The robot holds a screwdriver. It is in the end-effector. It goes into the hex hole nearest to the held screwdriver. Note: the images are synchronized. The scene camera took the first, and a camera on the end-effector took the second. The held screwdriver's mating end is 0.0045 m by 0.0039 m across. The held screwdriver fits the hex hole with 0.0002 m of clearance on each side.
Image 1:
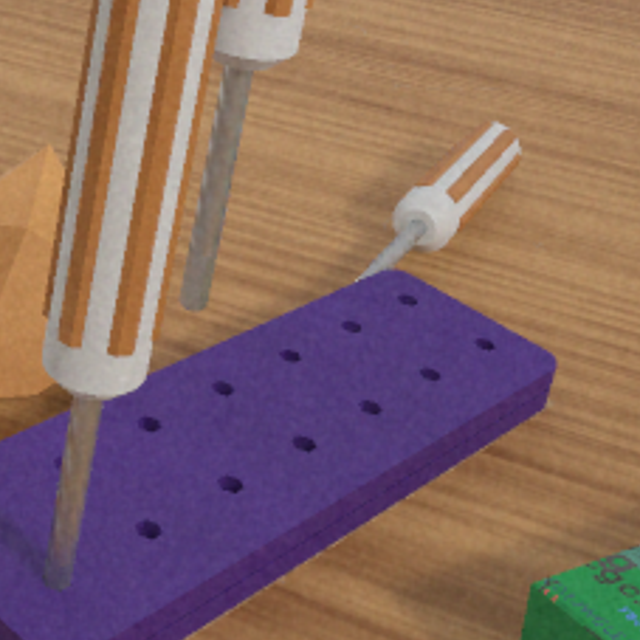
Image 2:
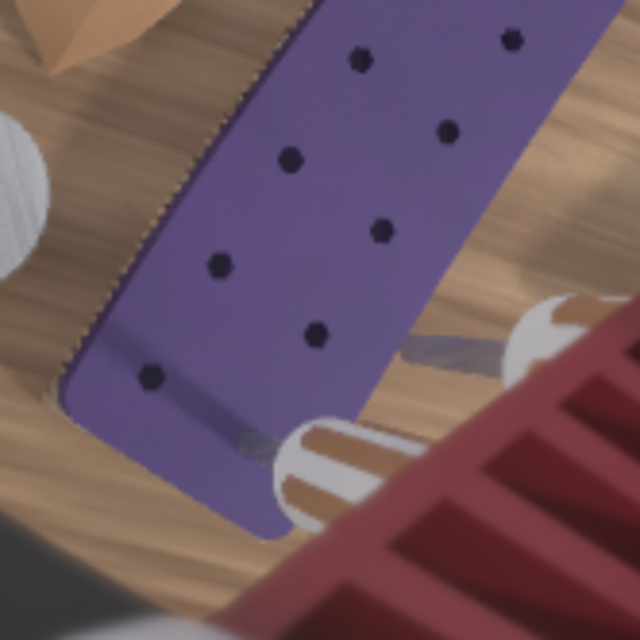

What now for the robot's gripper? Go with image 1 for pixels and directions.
It's lined up and straight, so guide it straight in.
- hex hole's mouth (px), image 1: (148, 529)
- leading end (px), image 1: (192, 305)
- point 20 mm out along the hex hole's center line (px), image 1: (168, 427)
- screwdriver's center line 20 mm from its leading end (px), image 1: (214, 190)
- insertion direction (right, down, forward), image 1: [-0.15, 0.93, 0.34]
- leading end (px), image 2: (411, 348)
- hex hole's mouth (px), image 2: (316, 335)
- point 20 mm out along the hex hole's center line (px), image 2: (356, 340)
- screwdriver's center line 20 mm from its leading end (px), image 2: (472, 356)
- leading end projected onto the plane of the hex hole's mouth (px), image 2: (316, 335)
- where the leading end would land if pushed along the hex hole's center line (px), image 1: (148, 529)
